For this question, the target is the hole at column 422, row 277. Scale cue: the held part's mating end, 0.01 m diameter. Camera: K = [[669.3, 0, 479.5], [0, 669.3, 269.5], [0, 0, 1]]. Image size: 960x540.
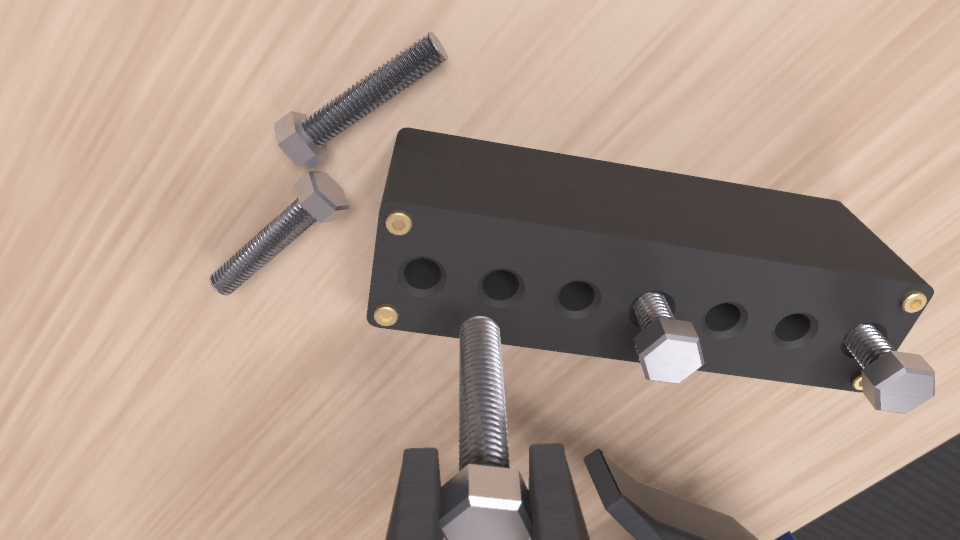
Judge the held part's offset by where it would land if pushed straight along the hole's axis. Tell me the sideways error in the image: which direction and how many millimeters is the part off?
Right, 15 mm
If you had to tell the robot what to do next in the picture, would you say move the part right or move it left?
I'd say move it left.
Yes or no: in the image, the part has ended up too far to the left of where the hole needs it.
No
